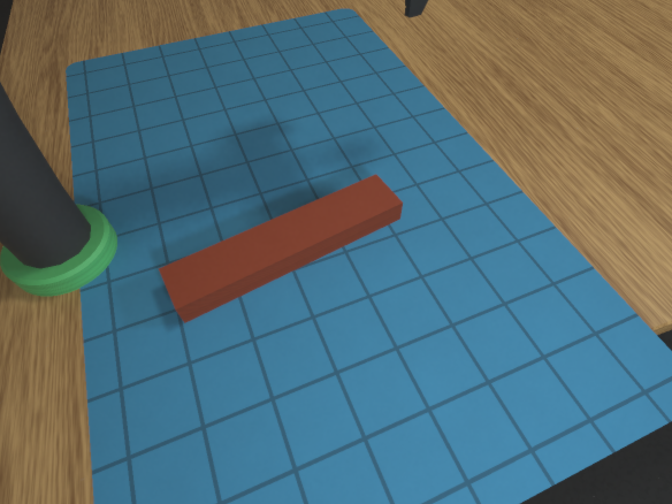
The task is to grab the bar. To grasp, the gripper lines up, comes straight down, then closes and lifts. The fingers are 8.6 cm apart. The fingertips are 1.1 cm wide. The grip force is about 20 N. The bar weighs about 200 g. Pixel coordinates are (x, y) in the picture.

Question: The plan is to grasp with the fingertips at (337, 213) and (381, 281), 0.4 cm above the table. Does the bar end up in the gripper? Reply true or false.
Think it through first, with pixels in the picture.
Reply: Way in: a finger hits the bar at (331, 201).
Answer: false
